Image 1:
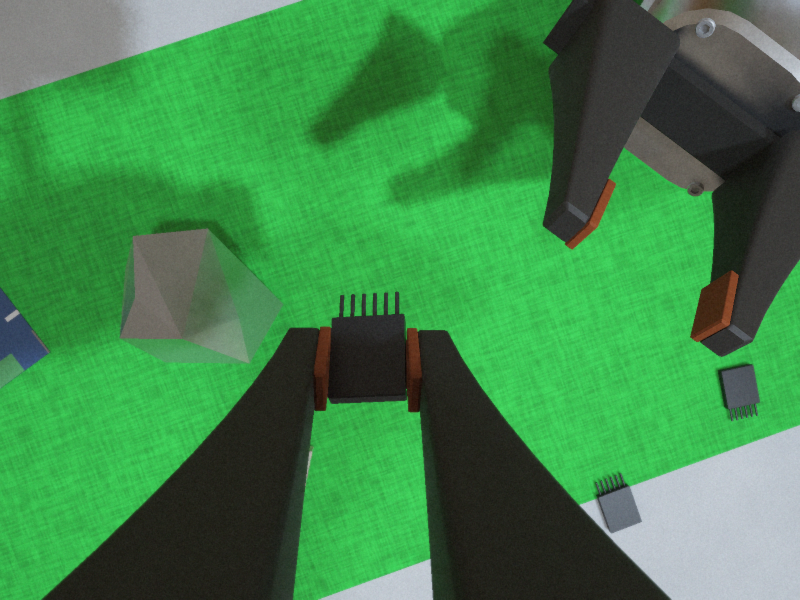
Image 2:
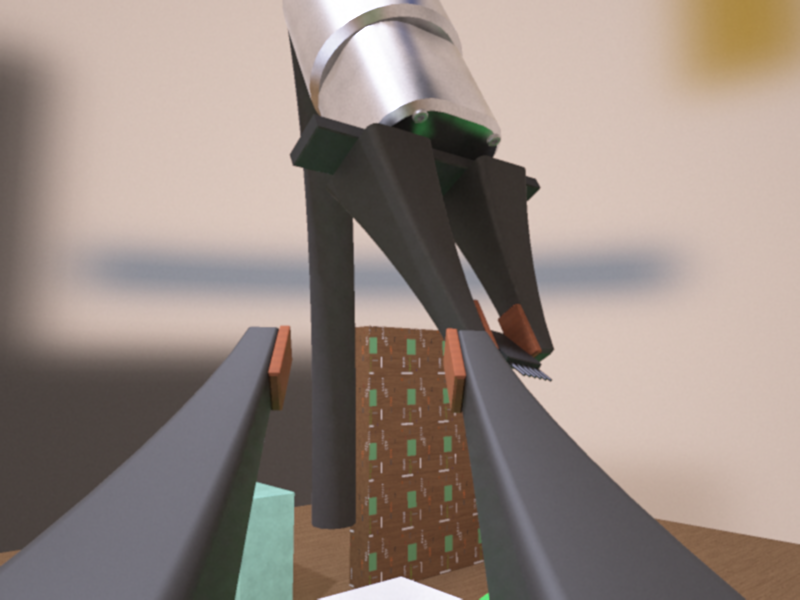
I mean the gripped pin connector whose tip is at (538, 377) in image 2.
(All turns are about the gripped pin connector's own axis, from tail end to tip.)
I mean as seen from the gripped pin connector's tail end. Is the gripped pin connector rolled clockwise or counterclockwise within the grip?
Counterclockwise

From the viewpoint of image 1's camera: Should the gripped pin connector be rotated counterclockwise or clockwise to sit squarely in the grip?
Clockwise

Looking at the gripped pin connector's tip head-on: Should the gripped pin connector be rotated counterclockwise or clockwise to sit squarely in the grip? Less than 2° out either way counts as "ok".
Counterclockwise
